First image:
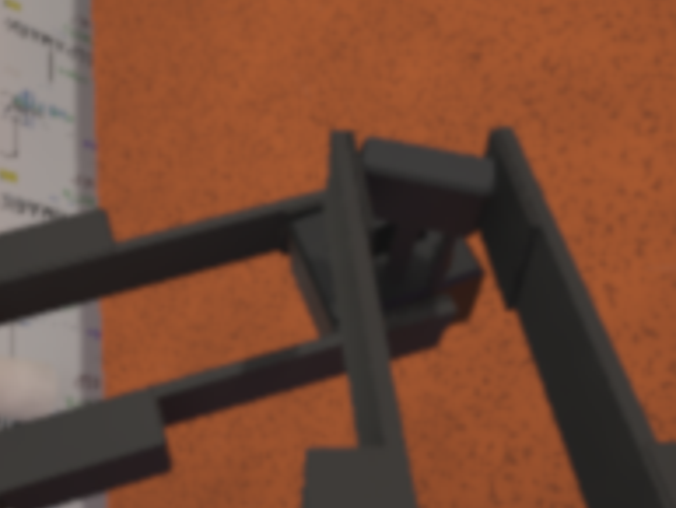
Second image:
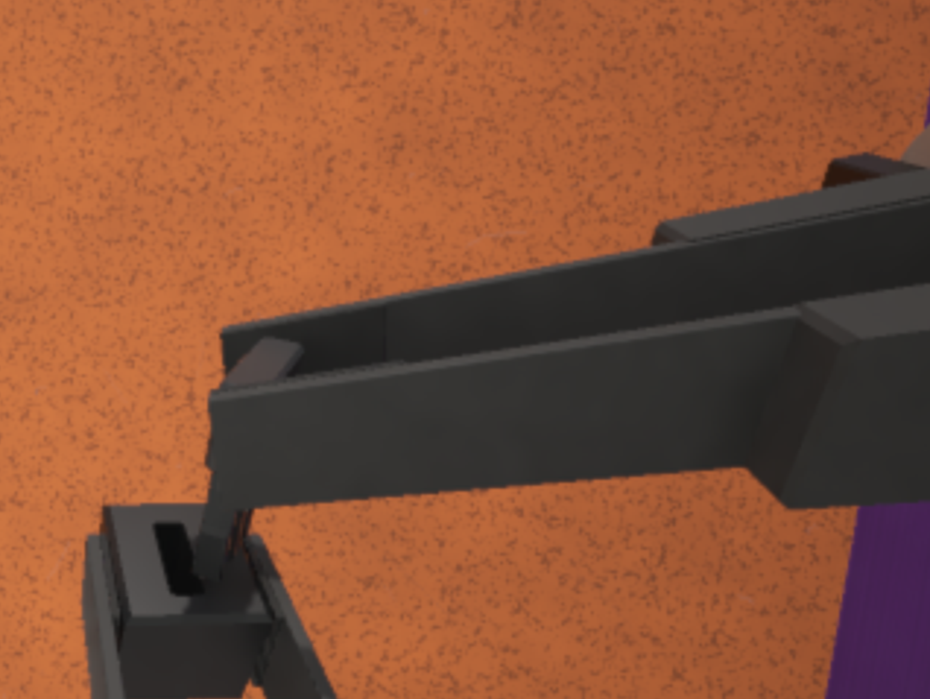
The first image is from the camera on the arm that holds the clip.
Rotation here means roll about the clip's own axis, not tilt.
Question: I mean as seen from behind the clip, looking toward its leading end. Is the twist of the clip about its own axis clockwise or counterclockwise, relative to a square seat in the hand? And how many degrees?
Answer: Clockwise, 15°
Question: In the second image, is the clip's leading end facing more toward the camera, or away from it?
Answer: Away
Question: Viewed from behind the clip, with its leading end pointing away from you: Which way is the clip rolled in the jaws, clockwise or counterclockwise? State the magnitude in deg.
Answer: Clockwise, 15°
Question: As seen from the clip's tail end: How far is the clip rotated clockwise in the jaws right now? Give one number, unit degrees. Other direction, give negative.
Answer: 15
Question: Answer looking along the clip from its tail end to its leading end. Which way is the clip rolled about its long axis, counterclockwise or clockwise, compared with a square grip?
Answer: Clockwise
